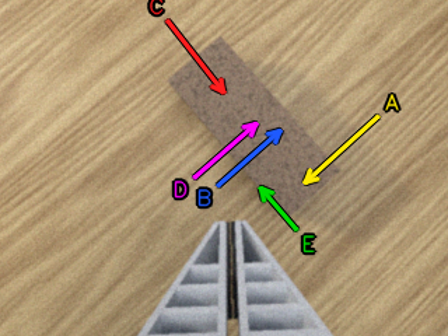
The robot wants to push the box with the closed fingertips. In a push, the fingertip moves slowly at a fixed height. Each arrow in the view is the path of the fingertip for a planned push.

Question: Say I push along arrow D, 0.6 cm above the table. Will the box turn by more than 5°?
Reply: No.
